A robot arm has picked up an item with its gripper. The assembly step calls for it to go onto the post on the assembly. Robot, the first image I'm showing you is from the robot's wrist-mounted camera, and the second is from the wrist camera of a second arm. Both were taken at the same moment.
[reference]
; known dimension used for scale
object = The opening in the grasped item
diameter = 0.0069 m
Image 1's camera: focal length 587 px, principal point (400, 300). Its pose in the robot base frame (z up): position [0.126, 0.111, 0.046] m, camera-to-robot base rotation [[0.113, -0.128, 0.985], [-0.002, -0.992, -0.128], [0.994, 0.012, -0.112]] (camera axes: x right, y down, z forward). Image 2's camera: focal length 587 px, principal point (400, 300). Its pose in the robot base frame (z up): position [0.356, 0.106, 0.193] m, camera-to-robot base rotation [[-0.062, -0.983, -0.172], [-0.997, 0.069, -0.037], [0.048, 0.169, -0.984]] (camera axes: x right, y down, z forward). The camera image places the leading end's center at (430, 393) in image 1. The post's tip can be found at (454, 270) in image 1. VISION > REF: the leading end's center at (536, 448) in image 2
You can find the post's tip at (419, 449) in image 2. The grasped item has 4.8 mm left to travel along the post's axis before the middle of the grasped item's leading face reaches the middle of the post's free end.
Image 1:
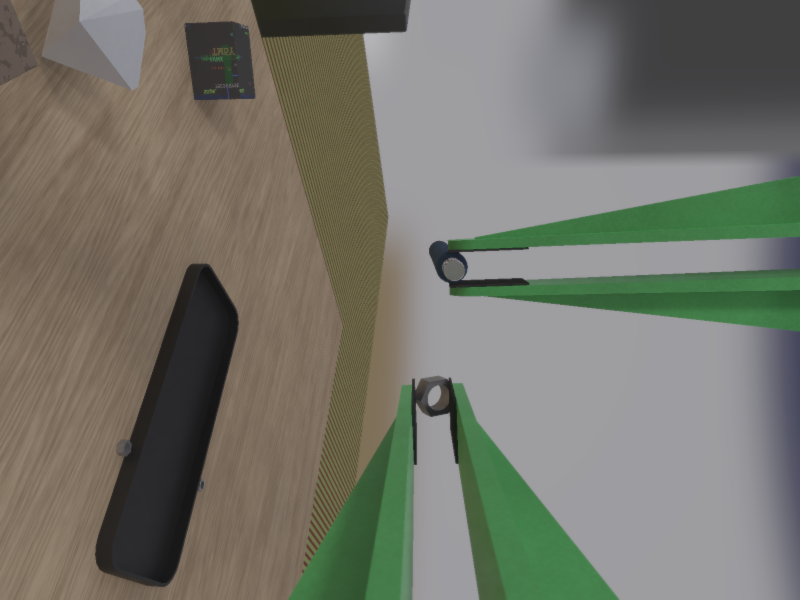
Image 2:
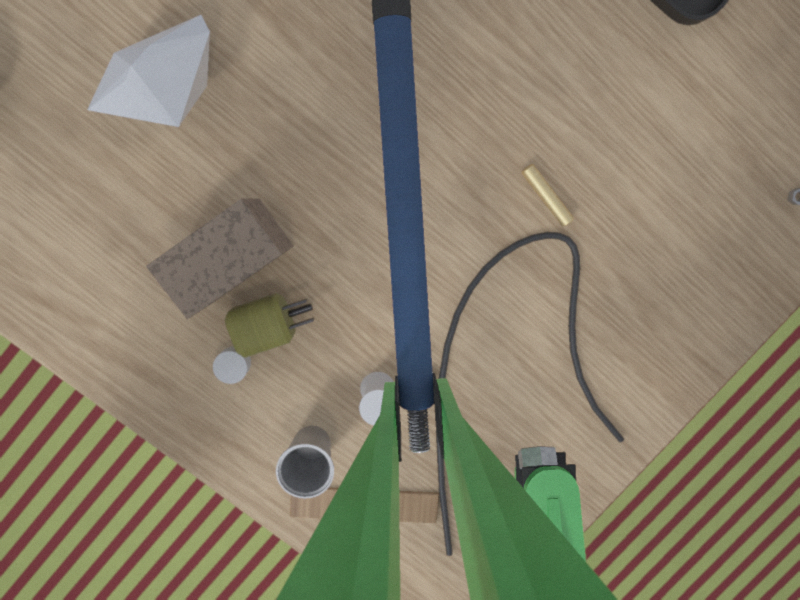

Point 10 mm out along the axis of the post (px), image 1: (456, 273)
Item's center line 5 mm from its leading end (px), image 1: (438, 397)
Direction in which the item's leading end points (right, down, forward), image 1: [-0.44, -0.07, 0.90]
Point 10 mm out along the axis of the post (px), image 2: (422, 485)
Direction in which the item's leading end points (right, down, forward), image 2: [-0.03, -0.92, 0.38]
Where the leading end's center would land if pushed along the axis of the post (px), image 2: (535, 432)
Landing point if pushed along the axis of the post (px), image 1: (429, 389)

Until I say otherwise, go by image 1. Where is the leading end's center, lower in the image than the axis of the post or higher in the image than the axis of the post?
Lower

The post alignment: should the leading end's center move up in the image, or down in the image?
Up

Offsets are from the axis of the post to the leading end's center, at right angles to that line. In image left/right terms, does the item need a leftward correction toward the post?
No

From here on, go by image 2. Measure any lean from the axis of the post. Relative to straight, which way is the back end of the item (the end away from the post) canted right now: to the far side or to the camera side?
Camera side

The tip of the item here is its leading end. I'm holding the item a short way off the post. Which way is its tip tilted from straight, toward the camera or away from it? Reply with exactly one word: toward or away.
away

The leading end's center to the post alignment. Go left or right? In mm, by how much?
Left, 32.2 mm

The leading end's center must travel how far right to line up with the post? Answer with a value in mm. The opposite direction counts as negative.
-32.2
